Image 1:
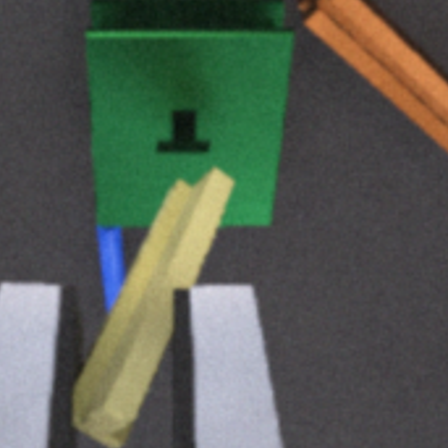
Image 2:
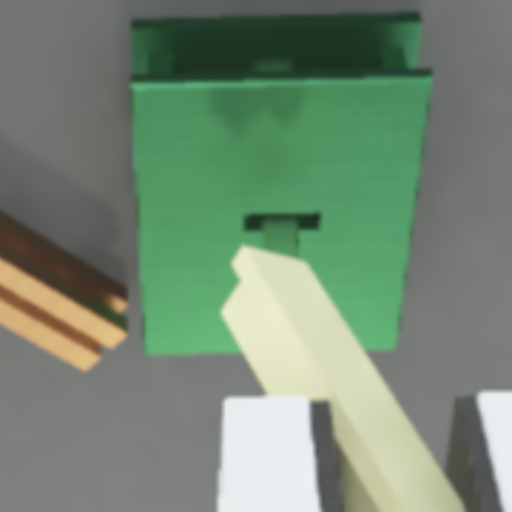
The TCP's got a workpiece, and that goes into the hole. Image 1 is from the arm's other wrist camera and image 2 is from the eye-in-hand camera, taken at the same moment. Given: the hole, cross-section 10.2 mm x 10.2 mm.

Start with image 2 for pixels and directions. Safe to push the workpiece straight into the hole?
Not yet. Swing the workpiece's tail end 20° left, pivoting on its tip. Twist it 32° counterclockwise, as seen from its tail end. Move the workpiece 4.0 mm right and 4.0 mm away from the camera. Then push it straight in.

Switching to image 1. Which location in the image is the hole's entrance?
(183, 131)

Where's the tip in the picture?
(209, 187)

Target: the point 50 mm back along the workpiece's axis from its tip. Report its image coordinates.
(103, 418)

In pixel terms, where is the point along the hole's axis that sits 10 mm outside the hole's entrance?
(185, 165)

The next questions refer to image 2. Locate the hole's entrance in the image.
(280, 242)

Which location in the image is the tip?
(252, 282)

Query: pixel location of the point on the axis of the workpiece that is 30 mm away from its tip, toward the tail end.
(352, 446)

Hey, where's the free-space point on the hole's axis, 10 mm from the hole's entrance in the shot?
(284, 294)

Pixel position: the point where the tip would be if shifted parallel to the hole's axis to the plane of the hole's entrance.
(249, 222)

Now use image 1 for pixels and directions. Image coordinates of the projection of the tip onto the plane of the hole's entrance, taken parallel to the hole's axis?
(205, 146)
